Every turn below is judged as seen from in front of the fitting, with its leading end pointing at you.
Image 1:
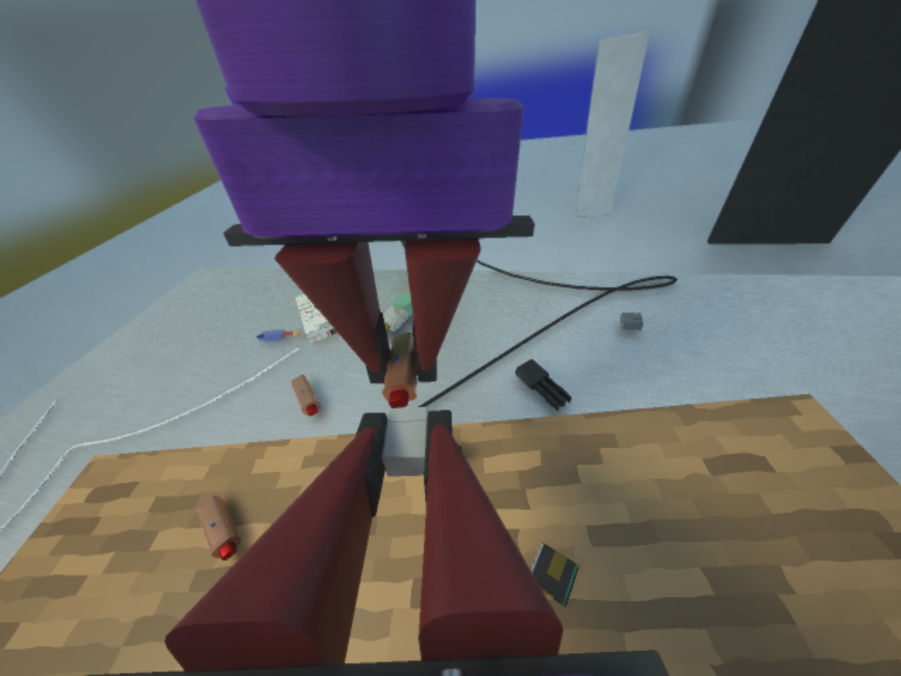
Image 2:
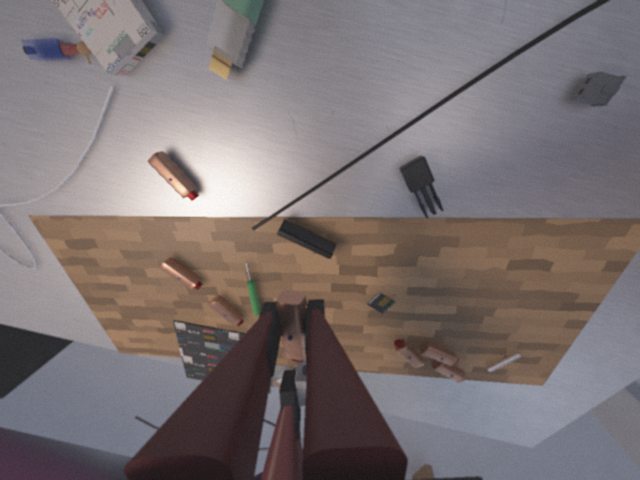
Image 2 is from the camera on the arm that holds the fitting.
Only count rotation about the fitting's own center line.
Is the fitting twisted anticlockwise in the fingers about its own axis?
yes
